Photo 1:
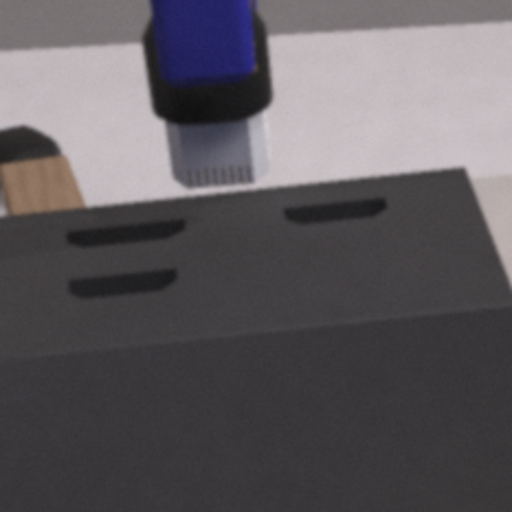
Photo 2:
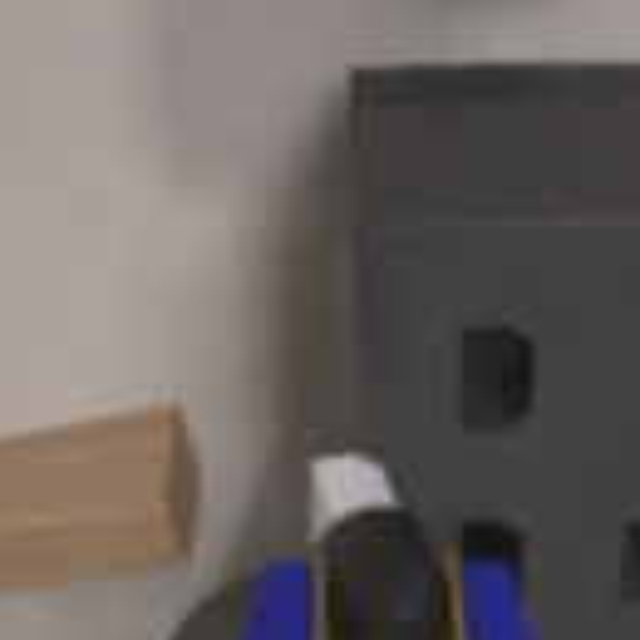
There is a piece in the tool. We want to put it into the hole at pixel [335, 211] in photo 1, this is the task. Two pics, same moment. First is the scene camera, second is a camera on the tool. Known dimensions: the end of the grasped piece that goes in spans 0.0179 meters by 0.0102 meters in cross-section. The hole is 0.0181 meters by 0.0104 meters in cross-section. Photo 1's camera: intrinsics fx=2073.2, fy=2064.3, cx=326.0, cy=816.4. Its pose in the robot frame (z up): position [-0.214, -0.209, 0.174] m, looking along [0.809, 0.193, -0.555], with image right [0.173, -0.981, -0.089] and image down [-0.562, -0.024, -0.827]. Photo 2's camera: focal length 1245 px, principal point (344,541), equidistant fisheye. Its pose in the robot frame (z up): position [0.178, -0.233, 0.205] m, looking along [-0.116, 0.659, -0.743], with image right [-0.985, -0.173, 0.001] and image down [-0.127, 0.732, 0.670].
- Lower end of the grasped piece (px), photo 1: (221,172)
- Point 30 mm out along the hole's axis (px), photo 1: (320,34)
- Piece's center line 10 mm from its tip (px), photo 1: (215,122)
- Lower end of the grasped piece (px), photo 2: (345,502)
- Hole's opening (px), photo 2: (497,380)
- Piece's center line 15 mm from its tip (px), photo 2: (370,568)
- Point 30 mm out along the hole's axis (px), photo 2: (520,519)
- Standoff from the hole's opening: 2.4 mm
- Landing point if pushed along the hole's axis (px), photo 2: (345,492)
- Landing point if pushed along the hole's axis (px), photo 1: (222,185)
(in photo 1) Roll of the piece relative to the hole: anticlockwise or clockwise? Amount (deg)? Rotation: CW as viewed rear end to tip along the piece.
3 deg clockwise
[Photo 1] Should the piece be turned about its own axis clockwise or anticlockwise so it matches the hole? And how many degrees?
3 deg anticlockwise
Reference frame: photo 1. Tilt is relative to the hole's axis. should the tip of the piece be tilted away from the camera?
no
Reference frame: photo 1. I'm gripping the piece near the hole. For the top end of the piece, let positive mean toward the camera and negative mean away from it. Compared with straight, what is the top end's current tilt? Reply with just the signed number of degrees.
13
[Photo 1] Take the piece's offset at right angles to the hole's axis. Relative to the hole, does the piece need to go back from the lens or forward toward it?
Forward toward the lens, 22.4 mm.
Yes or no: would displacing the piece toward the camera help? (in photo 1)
Yes
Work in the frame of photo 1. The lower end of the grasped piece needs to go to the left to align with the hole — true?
No
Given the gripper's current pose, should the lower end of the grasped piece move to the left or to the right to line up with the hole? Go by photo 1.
Right
